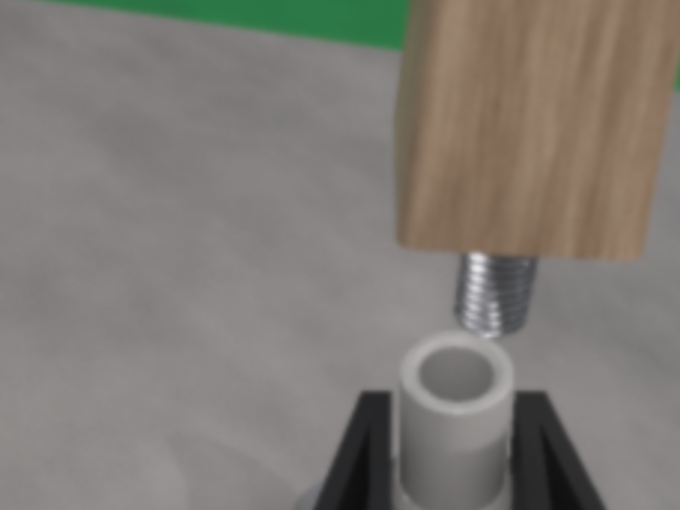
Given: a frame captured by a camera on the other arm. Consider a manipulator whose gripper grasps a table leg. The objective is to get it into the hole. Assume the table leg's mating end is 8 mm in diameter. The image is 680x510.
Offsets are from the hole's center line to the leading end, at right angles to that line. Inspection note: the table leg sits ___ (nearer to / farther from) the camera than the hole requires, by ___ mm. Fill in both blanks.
Nearer to, 2.3 mm

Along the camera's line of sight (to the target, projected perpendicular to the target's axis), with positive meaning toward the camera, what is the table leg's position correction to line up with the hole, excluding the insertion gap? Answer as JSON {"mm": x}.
{"mm": -2.3}

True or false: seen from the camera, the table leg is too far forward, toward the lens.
True

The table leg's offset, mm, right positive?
3.3 mm

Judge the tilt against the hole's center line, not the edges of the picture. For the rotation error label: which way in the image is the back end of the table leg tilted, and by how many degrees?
Right, 4°

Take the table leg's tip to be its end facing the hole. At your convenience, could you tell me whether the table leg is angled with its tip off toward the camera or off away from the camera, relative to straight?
Toward
